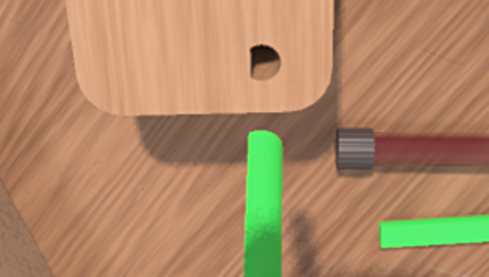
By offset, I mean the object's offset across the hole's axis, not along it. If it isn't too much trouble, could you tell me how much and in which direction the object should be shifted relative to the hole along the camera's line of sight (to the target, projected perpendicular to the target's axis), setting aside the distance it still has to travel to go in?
4.3 mm toward the camera
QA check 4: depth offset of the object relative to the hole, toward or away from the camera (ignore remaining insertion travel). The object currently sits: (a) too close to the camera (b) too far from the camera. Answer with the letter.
b
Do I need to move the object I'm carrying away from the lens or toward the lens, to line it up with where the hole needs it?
I need to move it toward the lens.
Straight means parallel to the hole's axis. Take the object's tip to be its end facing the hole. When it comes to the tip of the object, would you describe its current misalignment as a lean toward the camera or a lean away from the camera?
Toward
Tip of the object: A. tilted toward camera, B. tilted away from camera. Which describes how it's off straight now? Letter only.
A
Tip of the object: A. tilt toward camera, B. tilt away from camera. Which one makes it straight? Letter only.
B
